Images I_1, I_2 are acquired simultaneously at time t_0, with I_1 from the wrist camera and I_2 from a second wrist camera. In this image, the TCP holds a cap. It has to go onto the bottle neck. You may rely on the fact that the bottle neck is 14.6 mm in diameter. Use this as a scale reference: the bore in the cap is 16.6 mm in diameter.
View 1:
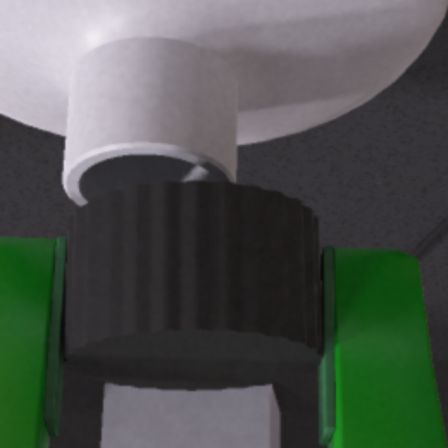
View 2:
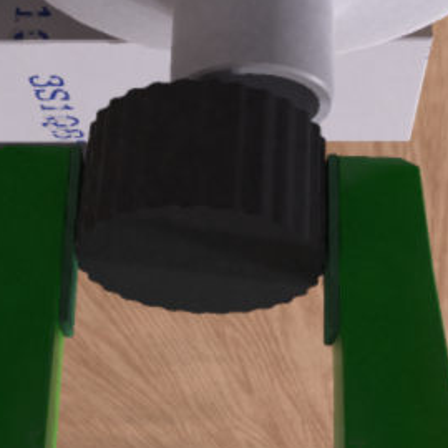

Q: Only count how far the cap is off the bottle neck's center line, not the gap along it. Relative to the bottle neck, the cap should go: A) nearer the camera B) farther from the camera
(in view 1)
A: B
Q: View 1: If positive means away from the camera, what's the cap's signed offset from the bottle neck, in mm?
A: -0.7 mm
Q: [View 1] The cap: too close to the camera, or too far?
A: Too close
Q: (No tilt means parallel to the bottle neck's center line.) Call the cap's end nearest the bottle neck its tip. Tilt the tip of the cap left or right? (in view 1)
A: Right
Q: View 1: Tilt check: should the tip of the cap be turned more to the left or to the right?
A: right
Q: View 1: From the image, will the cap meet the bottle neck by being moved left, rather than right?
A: Yes
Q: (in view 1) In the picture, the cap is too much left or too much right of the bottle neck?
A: Too much right
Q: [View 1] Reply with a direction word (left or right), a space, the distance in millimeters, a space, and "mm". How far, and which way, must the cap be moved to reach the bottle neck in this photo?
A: left 3.8 mm
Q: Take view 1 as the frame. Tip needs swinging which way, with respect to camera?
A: Away from the camera.
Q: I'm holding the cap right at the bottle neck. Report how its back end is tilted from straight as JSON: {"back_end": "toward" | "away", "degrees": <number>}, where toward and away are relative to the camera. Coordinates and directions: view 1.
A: {"back_end": "away", "degrees": 6}
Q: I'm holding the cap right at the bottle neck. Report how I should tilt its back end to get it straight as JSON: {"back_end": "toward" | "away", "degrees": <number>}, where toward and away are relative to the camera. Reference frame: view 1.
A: {"back_end": "toward", "degrees": 6}
